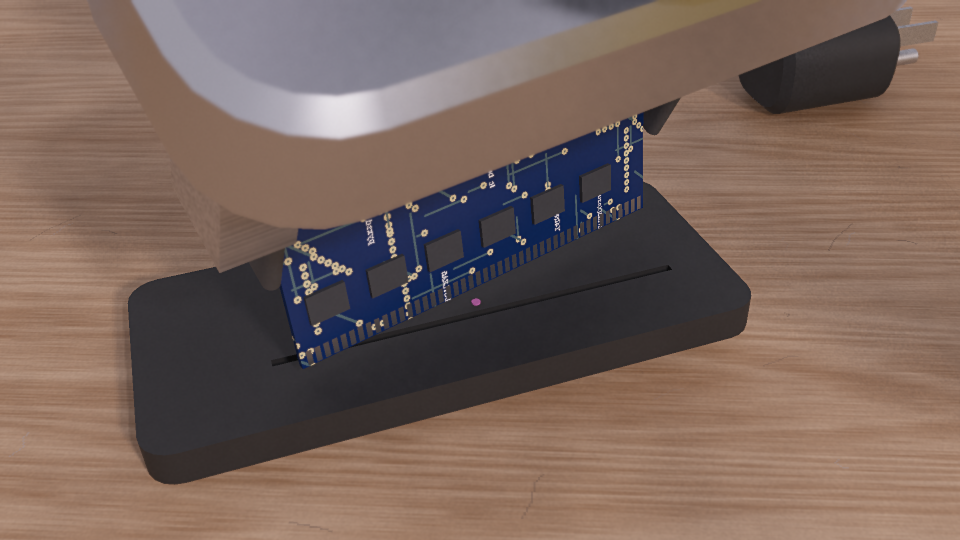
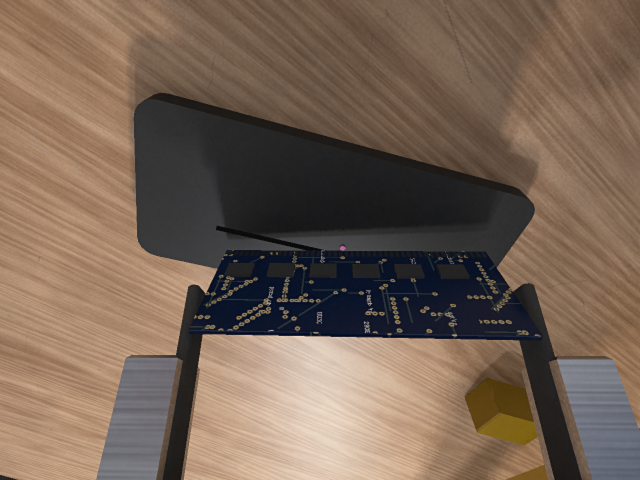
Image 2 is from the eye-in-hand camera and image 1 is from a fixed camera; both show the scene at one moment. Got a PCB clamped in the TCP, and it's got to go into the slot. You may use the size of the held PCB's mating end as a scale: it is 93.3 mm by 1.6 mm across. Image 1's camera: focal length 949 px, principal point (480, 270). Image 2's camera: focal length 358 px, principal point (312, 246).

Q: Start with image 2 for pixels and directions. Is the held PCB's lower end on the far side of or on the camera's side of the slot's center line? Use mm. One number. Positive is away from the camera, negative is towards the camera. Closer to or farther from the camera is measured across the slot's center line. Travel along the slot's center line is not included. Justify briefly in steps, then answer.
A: Image 2: leading end at (353, 252), slot at (339, 255)
Image 1: leading end at (486, 280), slot at (481, 312)
Let g be the gap along the axis, d the offset away from image 2's camera, and s the offset to the right in image 2
s ≈ 5.3 mm
In image 2 it looks -0.9 mm out along the axis: 0.6 g + 0.8 d - 0.03 s = -0.9
In image 1 it looks 7.3 mm out along the axis: 0.78 g - 0.49 d + 0.4 s = 7.3
Solving: g = 4.1 mm, d = -4.0 mm
So: -4.0
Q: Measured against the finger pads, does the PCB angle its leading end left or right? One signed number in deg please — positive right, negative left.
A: 1
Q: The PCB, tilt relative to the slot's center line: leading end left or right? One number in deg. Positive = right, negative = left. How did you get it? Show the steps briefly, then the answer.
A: Leading end at (353, 252)
30 mm back along its center line: (358, 307)
If it were straight, that would be at (360, 312)
The difference has a component of 1.7 px left
At about 3.43 px/mm, that's 1.7 / 3.43 = 0.5 mm
Its tail end leans asin(0.5 / 30) = 1° that way, so its leading end points right
So: 1
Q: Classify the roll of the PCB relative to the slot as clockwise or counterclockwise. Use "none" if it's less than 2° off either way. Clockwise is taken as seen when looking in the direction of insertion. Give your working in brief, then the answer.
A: Across its leading end, its midline runs from (233, 251) to (478, 253)
Matched to the slot, that would run from (233, 222) to (466, 280)
So it's rolled about 16° counterclockwise
So: counterclockwise
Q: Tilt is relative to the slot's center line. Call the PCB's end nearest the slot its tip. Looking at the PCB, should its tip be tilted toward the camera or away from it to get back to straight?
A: toward
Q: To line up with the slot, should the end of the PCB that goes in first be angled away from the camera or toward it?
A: toward
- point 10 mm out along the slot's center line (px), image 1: (480, 276)
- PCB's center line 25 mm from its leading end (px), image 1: (476, 183)
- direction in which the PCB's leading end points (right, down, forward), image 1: [0.09, 0.83, 0.56]
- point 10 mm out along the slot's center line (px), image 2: (340, 272)
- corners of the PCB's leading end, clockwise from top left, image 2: (233, 249), (478, 251), (477, 255), (233, 253)
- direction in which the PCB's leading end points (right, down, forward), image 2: [0.05, -0.52, 0.85]
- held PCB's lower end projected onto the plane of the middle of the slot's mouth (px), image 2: (352, 245)
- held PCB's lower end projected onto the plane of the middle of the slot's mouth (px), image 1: (487, 294)
